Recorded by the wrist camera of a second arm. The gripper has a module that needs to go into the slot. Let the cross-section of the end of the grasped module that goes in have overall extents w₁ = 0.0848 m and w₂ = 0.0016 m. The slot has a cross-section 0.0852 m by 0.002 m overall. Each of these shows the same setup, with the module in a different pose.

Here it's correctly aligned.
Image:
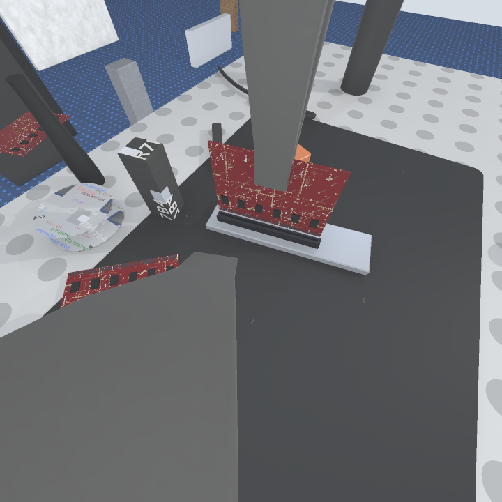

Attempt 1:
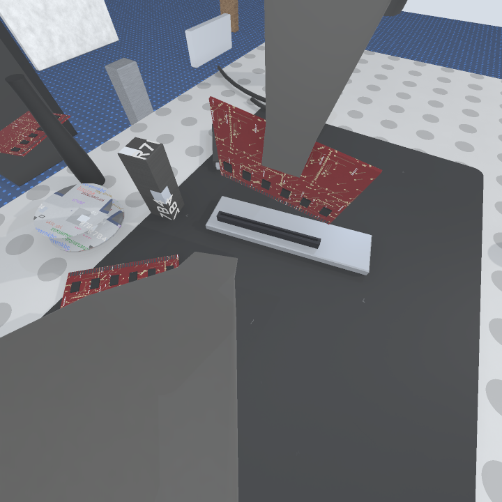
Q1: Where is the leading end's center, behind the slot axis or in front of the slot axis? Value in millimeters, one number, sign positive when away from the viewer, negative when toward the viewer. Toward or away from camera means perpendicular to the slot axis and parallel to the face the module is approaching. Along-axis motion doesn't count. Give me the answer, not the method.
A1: 1.4
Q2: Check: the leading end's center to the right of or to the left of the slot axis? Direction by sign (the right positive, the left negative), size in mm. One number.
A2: 2.6
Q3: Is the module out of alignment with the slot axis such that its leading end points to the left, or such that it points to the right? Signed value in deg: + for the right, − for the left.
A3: -4

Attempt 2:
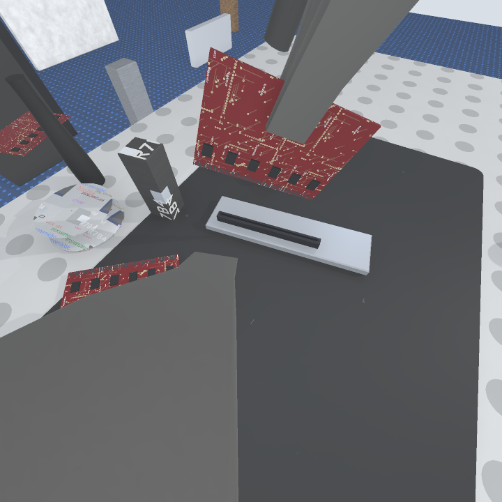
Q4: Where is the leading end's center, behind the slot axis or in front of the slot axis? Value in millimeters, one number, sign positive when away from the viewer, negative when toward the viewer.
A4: 2.7
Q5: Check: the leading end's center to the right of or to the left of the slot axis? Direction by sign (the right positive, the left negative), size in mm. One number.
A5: -10.3
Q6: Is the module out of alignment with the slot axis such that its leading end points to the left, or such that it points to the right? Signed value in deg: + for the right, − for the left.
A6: -19

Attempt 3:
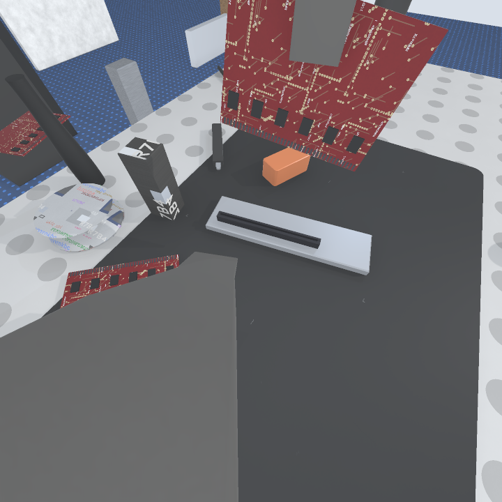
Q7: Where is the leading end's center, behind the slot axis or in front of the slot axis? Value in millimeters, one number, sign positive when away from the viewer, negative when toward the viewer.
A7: 9.6
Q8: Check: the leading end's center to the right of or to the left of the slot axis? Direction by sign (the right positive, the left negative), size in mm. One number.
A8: 5.6
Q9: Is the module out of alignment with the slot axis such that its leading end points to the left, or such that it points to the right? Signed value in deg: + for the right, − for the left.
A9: -9

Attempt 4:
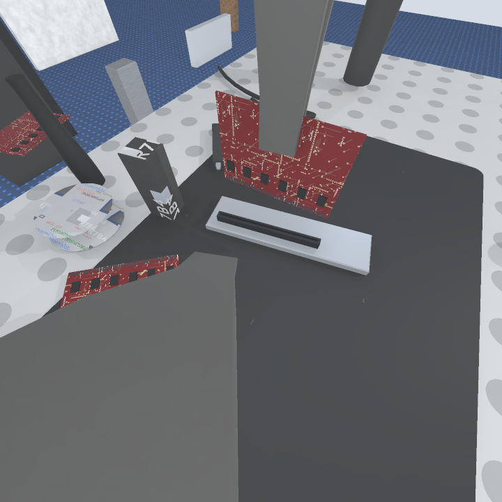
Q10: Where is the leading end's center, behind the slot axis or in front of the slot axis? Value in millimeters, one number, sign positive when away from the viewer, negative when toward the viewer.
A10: 8.4
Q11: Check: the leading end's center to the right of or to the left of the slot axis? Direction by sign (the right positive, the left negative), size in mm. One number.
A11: 1.7
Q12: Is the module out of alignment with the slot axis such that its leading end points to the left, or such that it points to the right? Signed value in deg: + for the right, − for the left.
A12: 0

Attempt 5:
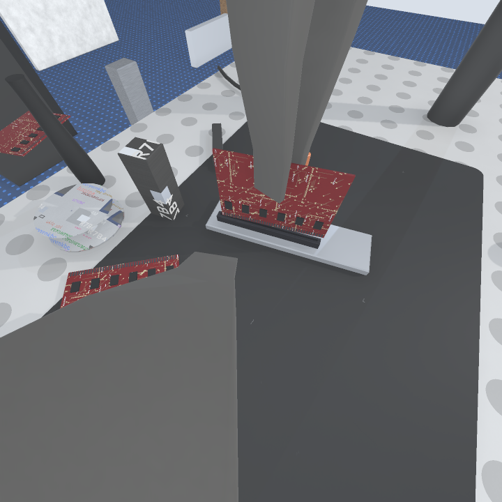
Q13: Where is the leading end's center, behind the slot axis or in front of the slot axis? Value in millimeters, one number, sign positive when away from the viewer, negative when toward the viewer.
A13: -0.7
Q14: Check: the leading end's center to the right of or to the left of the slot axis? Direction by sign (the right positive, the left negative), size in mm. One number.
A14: 3.4
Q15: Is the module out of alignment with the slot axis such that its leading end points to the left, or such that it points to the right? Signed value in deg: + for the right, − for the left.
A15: 0

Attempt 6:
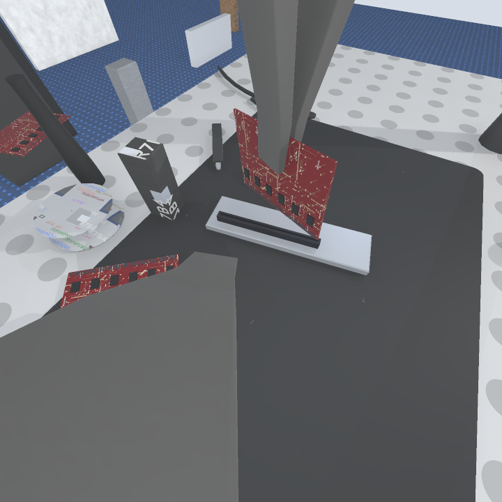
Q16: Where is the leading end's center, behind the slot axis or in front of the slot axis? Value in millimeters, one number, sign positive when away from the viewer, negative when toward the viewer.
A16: 8.0
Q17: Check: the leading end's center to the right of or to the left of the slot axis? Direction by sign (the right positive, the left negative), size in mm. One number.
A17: 5.7
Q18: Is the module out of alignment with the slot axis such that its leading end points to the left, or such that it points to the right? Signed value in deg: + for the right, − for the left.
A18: 7

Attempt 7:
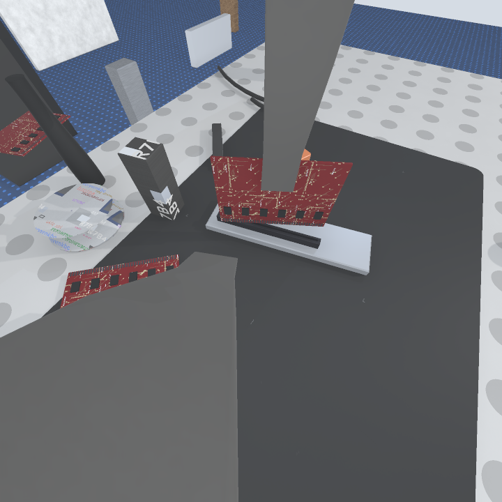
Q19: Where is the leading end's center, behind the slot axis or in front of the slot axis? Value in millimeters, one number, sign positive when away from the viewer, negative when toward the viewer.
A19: 2.7
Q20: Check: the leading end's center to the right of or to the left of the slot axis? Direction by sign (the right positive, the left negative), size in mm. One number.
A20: 3.4
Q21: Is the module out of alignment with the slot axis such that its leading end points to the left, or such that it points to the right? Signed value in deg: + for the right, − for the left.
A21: 0
